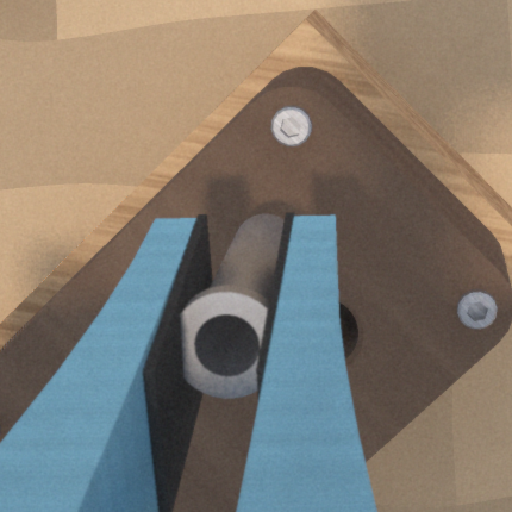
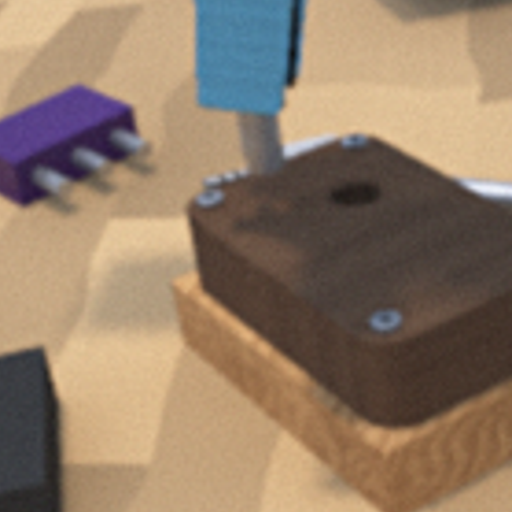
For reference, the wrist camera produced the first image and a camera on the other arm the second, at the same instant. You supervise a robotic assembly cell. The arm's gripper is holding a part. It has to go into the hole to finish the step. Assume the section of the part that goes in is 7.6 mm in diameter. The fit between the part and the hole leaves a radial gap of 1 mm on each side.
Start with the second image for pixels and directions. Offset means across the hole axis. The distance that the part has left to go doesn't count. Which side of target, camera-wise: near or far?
Near.

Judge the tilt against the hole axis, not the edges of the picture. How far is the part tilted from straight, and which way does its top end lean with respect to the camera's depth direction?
2 degrees, top end away from the camera

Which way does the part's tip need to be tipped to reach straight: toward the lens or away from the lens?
Away from the lens, by 2°.

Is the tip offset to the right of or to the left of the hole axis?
Left

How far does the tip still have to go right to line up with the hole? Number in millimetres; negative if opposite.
16
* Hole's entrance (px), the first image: (321,334)
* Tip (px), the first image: (266,244)
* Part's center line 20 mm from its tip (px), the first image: (245,298)
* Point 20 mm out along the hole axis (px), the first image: (306,401)
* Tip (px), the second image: (265,165)
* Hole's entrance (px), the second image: (355,192)
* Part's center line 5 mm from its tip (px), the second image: (261,141)
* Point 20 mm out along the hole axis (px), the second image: (343,97)
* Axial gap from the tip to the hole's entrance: 9 mm
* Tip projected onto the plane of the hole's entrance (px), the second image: (272,208)
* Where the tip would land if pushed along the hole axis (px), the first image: (275,223)
